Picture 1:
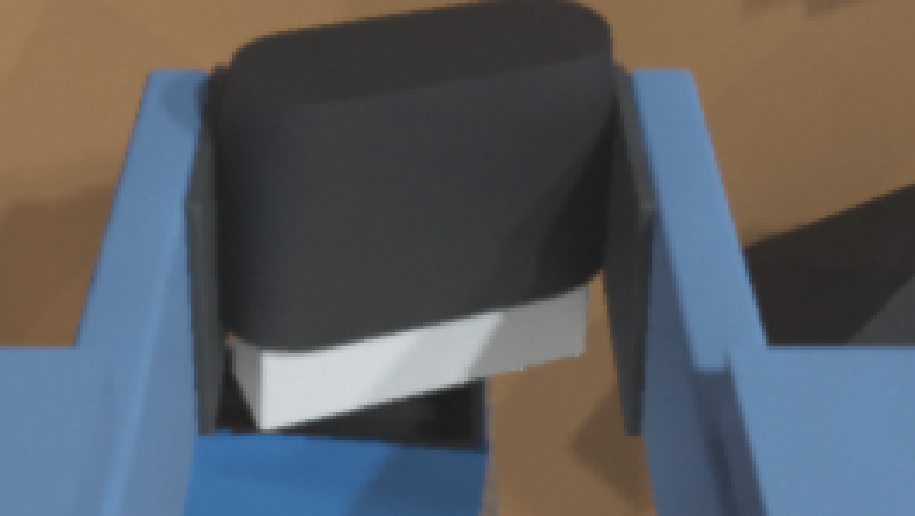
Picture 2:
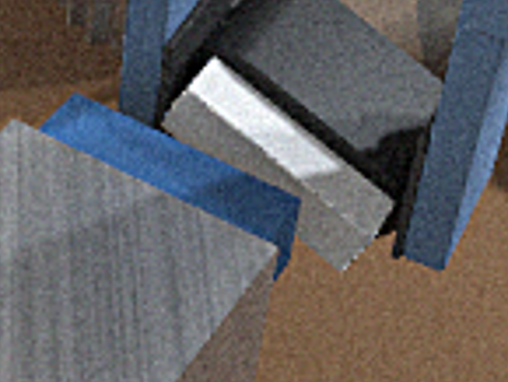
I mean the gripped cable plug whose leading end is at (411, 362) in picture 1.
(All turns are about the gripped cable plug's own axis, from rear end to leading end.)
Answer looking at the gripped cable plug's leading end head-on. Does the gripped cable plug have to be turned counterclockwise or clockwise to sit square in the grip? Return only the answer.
Counterclockwise
